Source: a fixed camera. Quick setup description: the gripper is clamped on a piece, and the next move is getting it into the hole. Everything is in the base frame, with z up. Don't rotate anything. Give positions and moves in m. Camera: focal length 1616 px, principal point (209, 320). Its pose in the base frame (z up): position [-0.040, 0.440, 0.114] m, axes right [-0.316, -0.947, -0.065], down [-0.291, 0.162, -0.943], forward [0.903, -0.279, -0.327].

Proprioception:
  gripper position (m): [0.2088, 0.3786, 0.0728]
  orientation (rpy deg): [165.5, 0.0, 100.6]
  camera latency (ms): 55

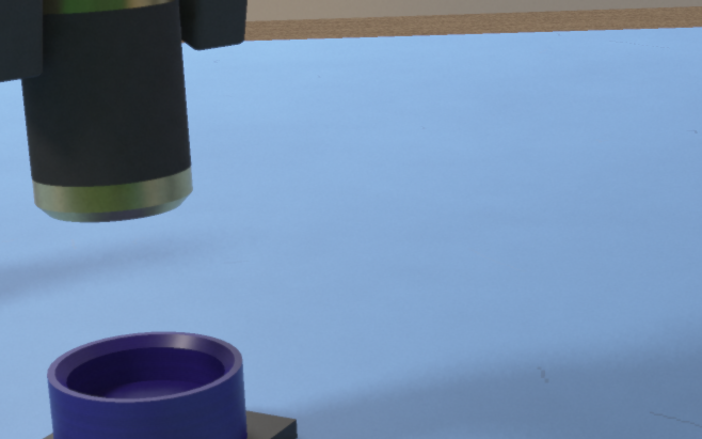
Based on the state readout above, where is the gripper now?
[0.2088, 0.3786, 0.0728]
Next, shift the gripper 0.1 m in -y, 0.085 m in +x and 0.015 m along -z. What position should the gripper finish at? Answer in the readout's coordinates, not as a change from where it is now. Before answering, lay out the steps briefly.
Now at [0.2088, 0.3786, 0.0728]
Move by [0.0850, -0.1000, -0.0150]
x: 0.2088 + 0.0850 = 0.2938
y: 0.3786 - 0.1000 = 0.2786
z: 0.0728 - 0.0150 = 0.0578
=> [0.2938, 0.2786, 0.0578]
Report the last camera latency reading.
55 ms
